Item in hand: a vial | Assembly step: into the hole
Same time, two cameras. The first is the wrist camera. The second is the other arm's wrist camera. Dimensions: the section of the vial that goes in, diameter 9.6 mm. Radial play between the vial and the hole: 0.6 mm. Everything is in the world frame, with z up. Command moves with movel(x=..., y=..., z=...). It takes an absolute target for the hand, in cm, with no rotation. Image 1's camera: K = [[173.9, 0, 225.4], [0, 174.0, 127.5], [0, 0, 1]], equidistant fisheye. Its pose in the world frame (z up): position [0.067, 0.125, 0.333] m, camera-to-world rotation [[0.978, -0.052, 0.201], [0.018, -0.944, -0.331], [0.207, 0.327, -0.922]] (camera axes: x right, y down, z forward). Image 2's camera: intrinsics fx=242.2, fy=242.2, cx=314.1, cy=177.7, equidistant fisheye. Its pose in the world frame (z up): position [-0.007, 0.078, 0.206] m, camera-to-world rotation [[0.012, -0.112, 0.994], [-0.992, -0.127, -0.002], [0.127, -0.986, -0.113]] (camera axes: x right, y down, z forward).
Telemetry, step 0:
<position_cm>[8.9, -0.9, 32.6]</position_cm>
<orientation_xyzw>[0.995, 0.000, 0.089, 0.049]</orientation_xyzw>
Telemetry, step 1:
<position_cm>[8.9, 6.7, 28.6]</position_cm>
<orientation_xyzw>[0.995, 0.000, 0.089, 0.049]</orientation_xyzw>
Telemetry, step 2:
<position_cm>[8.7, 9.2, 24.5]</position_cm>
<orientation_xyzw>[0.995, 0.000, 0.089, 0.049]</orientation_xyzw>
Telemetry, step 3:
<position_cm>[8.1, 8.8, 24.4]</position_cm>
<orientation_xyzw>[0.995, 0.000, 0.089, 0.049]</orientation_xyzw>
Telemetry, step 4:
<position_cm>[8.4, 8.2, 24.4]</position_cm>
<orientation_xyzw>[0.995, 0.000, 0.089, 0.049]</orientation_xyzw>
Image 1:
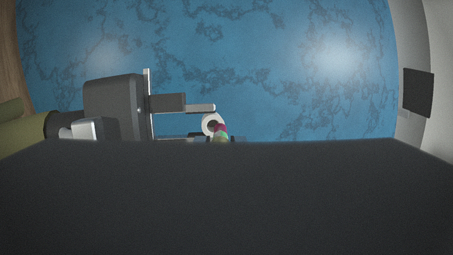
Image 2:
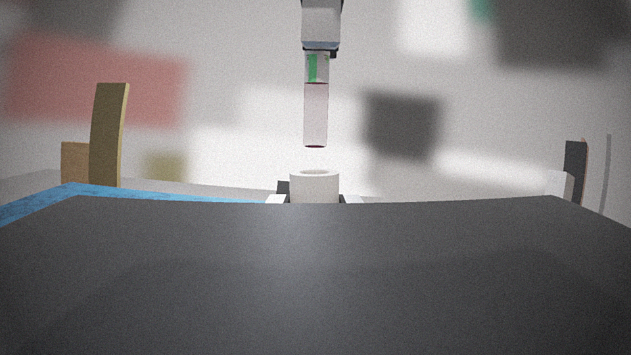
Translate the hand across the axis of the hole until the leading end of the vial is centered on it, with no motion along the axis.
movel(x=7.9, y=8.2, z=24.4)
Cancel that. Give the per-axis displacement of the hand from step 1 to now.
[-0.5, 1.5, -4.2]
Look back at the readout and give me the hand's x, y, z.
[8.4, 8.2, 24.4]
